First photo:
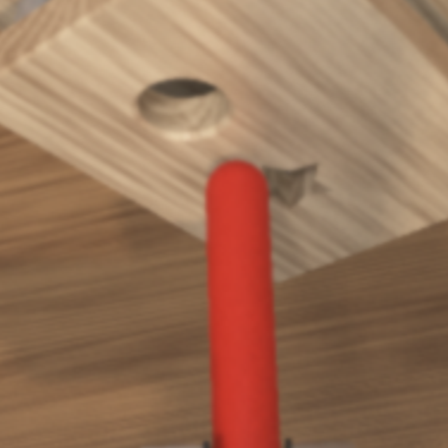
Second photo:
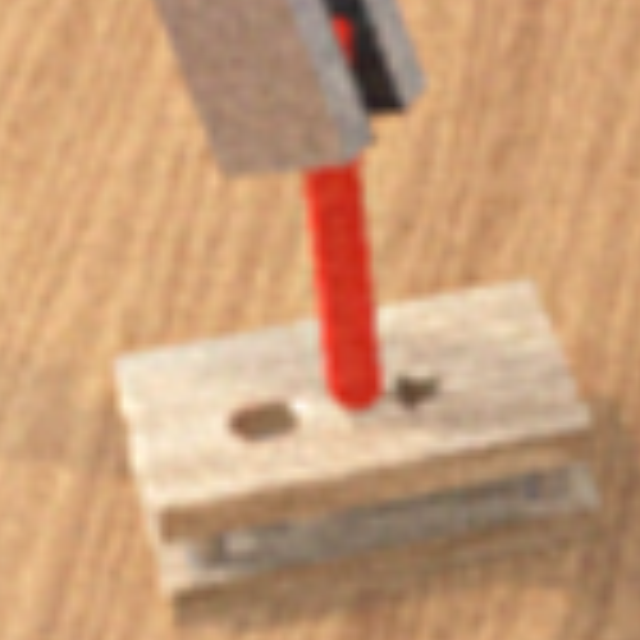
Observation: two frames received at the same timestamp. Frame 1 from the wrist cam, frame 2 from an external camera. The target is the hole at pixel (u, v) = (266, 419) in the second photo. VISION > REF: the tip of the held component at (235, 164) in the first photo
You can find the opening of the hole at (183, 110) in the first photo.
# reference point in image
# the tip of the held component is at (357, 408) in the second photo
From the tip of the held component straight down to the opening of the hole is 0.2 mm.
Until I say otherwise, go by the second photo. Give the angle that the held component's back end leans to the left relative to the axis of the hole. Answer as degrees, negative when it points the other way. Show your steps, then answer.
Tip at (357, 408)
30 mm back along its center line: (334, 185)
If it were straight, that would be at (324, 186)
The difference has a component of 9.5 px to the right
At about 8.61 px/mm, that's 9.5 / 8.61 = 1.1 mm
Its back end leans asin(1.1 / 30) = 2° that way, so its tip points to the left
Answer: -2
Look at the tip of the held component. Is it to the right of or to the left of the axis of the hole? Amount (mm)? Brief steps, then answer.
Tip at (357, 408), hole at (266, 419)
Gap along the axis ≈ 0.2 mm
Pushed straight in, it lands at (357, 409)
Its miss has a component of 91.5 px to the right
Scale that way ≈ 8.43 px/mm
Offset = 91.5 / 8.43 = 10.9 mm
Answer: right, 10.9 mm
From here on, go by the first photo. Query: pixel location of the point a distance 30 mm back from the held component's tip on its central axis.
(245, 428)
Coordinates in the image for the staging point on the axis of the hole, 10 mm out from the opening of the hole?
(183, 198)
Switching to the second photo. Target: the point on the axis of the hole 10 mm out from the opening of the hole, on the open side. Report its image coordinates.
(255, 346)
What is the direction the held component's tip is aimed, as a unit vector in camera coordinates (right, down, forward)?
[0.04, 0.87, 0.48]
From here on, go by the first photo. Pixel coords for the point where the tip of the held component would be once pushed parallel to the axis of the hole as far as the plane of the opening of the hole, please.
(235, 163)
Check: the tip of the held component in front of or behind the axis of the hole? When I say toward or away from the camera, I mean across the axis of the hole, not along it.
behind
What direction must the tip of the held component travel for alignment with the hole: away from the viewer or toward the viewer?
toward
